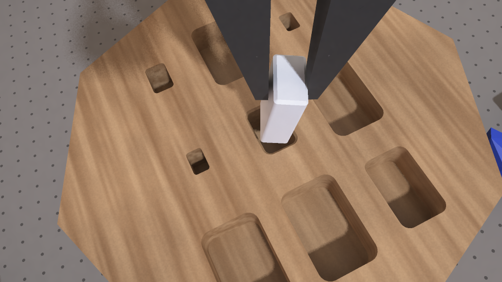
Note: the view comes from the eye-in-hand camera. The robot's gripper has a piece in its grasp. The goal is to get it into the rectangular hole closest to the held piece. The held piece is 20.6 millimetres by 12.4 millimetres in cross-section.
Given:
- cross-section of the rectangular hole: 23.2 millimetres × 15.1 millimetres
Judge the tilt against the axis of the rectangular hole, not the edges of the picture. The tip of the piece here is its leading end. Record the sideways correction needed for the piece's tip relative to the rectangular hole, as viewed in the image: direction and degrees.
Right, 10°

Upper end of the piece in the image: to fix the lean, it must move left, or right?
left

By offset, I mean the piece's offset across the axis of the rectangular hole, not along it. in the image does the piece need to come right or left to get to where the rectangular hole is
left

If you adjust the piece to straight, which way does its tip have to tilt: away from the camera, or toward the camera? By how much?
Toward the camera, 4 degrees

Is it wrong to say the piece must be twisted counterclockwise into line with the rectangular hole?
No

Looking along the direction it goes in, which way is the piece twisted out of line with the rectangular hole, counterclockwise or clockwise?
It's twisted 26° clockwise out of line.

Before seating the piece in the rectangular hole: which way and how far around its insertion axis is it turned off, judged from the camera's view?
clockwise 26°
